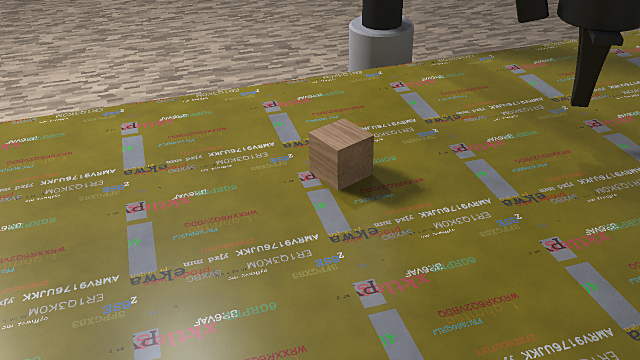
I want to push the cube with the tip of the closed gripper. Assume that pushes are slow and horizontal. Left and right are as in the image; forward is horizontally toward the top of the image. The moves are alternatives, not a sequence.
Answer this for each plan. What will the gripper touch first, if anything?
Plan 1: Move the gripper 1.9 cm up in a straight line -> Nothing
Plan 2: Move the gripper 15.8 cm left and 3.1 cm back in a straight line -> Nothing
